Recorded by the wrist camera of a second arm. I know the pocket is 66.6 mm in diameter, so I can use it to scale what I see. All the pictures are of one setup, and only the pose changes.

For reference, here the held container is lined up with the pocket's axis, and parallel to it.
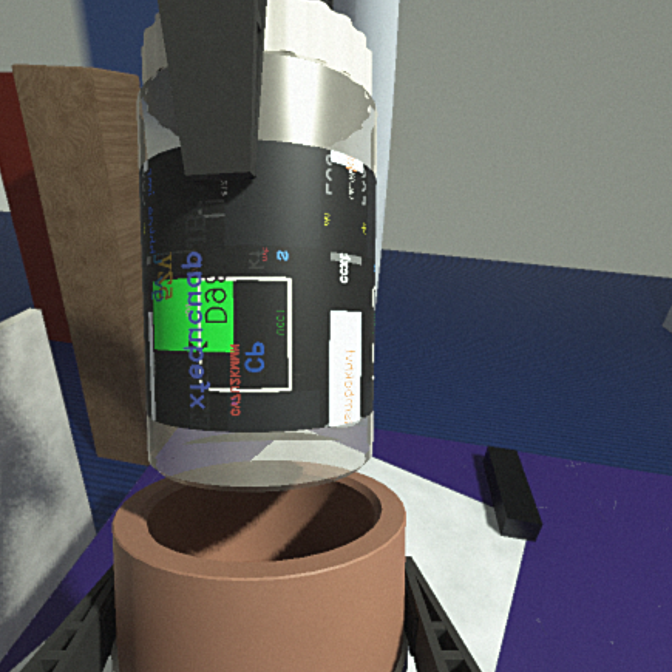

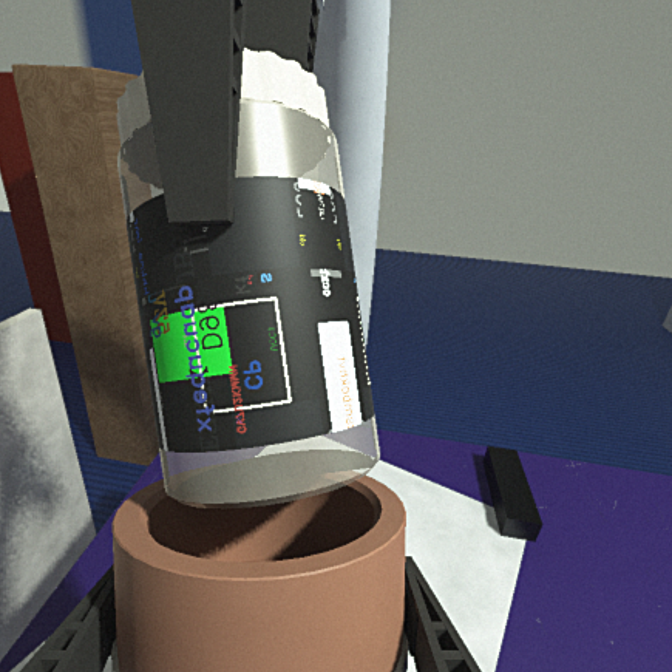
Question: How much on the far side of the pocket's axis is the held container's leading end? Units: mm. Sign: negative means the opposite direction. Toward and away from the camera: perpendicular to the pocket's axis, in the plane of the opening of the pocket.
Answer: 2.9
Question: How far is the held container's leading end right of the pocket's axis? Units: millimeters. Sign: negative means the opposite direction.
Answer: 3.7
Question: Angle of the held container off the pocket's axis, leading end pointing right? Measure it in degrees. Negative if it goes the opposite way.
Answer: 8
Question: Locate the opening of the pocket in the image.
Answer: (263, 501)

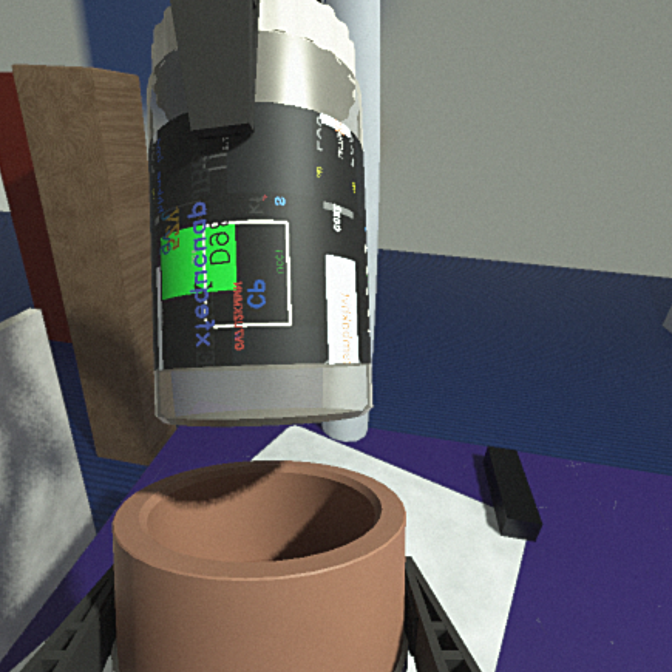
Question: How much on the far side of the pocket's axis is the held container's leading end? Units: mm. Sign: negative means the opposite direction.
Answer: 4.5
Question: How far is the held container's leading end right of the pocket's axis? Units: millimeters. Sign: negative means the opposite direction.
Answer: 1.1
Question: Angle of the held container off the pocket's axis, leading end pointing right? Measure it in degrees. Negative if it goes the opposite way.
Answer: 1
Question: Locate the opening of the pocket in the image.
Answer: (263, 501)

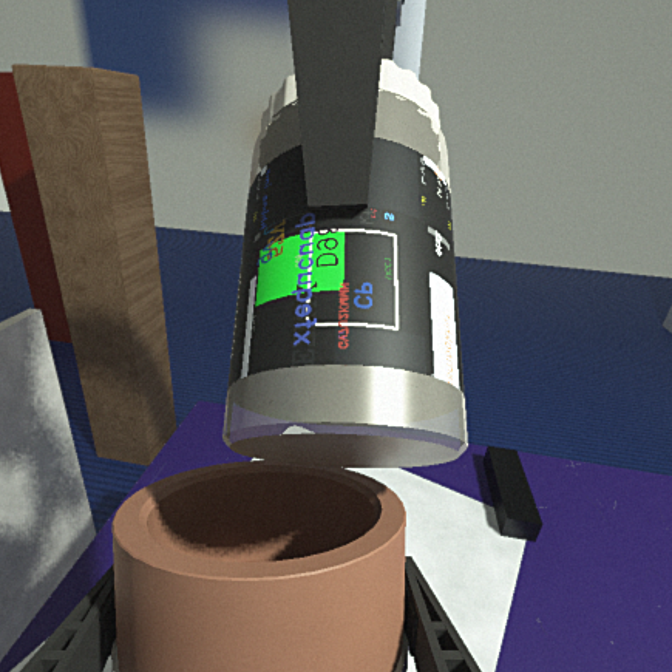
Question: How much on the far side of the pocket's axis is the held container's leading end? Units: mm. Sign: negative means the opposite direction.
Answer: -12.1
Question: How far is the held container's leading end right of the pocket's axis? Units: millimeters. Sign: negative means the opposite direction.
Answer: 22.5
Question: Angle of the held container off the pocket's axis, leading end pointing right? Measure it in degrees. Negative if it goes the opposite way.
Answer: -3
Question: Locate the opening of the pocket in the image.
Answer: (263, 501)

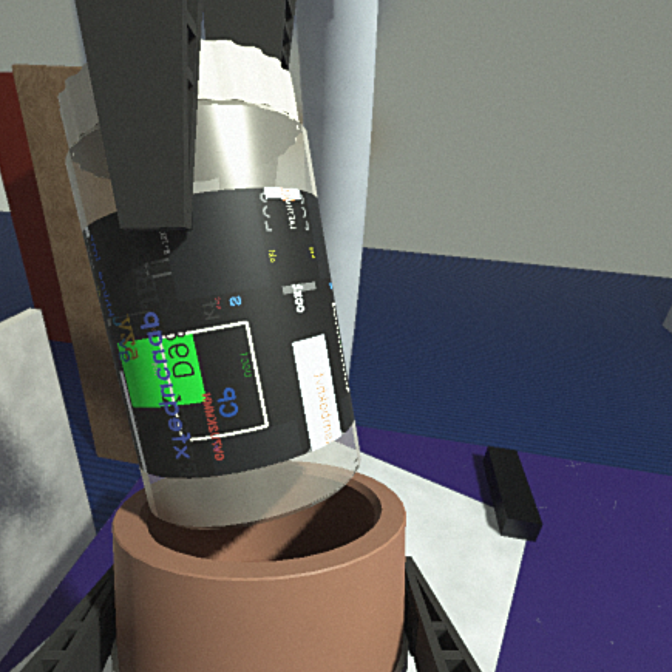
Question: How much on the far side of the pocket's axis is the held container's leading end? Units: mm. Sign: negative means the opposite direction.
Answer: 4.4
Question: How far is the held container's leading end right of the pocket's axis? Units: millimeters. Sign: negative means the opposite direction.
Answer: -1.5
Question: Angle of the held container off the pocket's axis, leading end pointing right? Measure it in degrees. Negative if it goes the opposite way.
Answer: 10
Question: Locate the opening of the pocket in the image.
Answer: (263, 501)

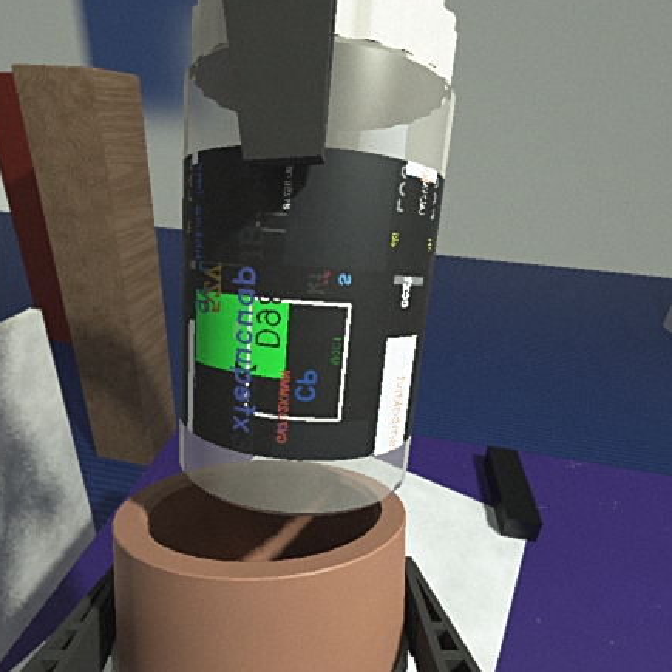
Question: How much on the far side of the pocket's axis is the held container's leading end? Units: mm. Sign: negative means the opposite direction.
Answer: -2.8
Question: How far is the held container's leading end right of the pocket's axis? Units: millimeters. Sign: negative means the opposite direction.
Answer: 9.0
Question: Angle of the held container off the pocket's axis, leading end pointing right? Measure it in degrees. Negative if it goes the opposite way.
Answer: -4
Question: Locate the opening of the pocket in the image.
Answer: (263, 501)
